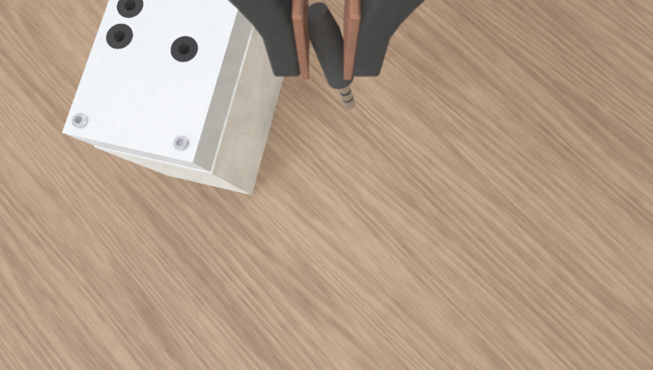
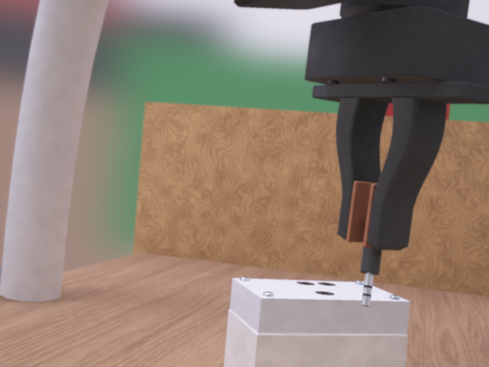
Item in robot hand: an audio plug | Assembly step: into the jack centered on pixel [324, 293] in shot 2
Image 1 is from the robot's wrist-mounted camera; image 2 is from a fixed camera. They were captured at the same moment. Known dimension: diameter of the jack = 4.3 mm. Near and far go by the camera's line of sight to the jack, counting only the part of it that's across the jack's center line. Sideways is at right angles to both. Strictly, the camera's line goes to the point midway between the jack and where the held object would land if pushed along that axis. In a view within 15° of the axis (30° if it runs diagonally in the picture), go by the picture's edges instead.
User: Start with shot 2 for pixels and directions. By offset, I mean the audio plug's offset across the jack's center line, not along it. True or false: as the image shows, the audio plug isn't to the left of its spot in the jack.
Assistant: True
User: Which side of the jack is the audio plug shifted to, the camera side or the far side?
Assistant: The camera side, 62.0 mm.
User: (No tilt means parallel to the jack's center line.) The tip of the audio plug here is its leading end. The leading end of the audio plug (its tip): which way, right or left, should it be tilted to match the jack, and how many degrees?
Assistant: Right, 2°
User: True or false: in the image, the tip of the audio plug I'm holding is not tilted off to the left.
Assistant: False
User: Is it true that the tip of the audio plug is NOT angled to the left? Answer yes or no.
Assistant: no
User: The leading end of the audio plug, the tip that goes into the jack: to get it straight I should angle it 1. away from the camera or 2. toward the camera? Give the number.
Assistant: 1
